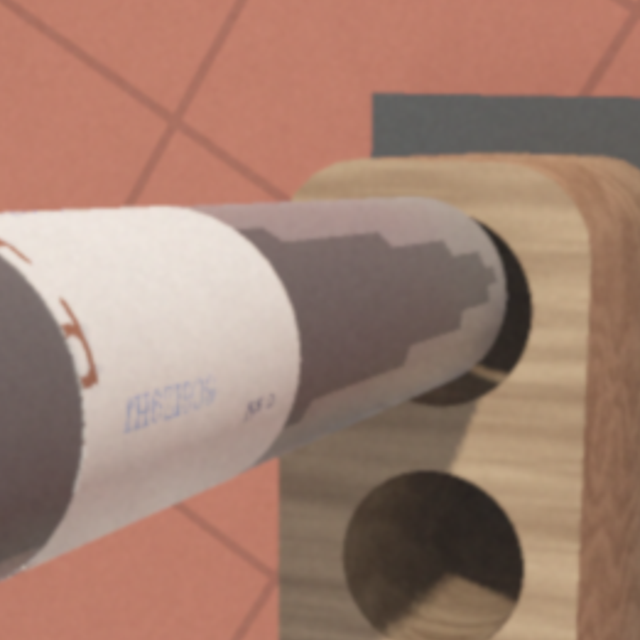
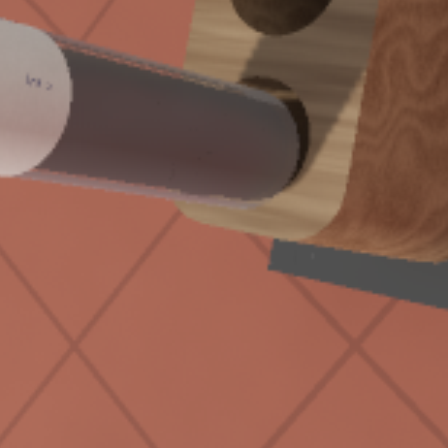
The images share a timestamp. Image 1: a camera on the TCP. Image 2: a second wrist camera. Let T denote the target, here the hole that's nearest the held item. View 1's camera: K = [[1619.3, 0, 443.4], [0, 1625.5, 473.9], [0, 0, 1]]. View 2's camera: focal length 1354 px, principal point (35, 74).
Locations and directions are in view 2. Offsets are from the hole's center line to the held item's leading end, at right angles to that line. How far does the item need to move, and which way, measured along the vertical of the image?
2.1 mm toward the top
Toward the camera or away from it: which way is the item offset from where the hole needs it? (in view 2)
Toward
